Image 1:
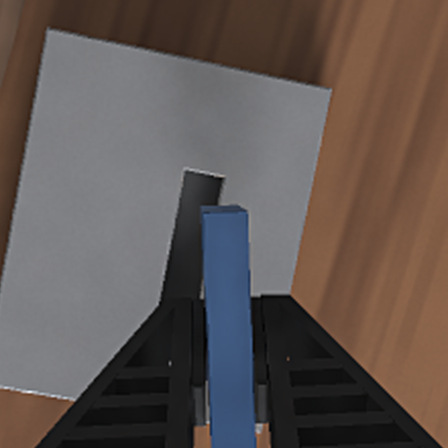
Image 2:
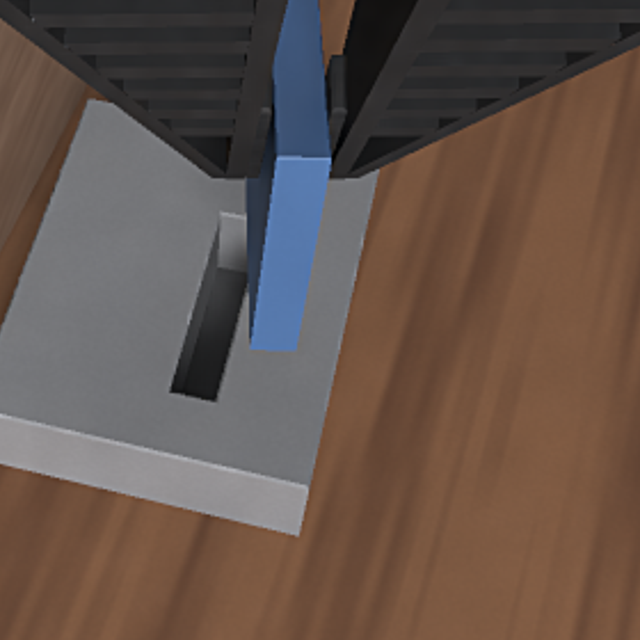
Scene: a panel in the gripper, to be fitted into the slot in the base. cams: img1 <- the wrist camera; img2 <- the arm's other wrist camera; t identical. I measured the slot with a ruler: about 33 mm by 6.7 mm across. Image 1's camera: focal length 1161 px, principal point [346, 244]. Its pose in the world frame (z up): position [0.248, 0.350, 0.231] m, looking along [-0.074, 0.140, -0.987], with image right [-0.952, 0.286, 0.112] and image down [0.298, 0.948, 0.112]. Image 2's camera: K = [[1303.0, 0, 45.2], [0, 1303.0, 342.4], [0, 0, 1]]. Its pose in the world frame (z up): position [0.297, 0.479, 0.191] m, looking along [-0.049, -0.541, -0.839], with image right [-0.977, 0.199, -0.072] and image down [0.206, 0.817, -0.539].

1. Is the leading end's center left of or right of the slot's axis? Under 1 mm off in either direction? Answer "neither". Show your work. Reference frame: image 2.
Leading end at [269, 255], slot at [218, 302]
Gap along the axis ≈ 17.7 mm
Pushed straight in, it lands at [260, 326]
Its miss has a component of 43.9 px right
Scale that way ≈ 6.81 px/mm
Offset = 43.9 / 6.81 = 6.4 mm
Final answer: Right

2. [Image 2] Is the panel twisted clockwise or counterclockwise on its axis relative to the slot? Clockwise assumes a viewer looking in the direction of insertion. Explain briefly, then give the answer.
Across its leading end, its midline runs from [247, 254] to [290, 255]
Matched to the slot, that would run from [247, 250] to [290, 259]
So it's rolled about 13° counterclockwise
Final answer: Counterclockwise

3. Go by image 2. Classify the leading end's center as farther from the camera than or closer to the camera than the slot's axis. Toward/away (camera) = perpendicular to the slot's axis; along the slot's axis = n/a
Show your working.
Leading end at [269, 255], slot at [218, 302]
Gap along the axis ≈ 17.7 mm
Pushed straight in, it lands at [260, 326]
Its miss has a component of 20.3 px closer to the camera
Scale that way ≈ 5.59 px/mm
Offset = 20.3 / 5.59 = 3.6 mm
Final answer: Closer

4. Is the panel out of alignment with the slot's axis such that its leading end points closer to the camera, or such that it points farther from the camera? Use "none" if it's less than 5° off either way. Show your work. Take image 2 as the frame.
If it were straight, the panel would be seen about 37° from end-on
It's seen about 40° from end-on
Its rear end leans 40 - 37 = 3° farther from the camera, so its leading end points closer to the camera
Final answer: none

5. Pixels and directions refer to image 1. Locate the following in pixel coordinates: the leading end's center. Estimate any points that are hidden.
[222, 305]

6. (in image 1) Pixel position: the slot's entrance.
[186, 266]

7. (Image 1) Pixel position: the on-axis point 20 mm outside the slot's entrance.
[182, 283]

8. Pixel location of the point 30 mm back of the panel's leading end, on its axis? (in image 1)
[228, 329]

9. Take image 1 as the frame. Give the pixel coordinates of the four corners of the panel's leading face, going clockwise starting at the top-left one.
[200, 206], [237, 204], [244, 404], [208, 406]

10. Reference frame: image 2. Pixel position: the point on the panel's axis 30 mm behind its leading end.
[292, 91]

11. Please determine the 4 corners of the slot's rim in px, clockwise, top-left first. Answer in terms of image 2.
[221, 213], [263, 221], [215, 400], [169, 389]

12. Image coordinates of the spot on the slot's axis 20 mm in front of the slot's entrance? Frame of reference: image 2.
[224, 219]

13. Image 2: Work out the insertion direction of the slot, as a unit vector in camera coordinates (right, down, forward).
[0.07, 0.54, 0.84]

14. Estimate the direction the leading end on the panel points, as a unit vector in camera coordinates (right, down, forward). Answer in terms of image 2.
[0.05, 0.59, 0.81]

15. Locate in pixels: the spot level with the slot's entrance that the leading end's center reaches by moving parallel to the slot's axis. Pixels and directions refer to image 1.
[222, 289]
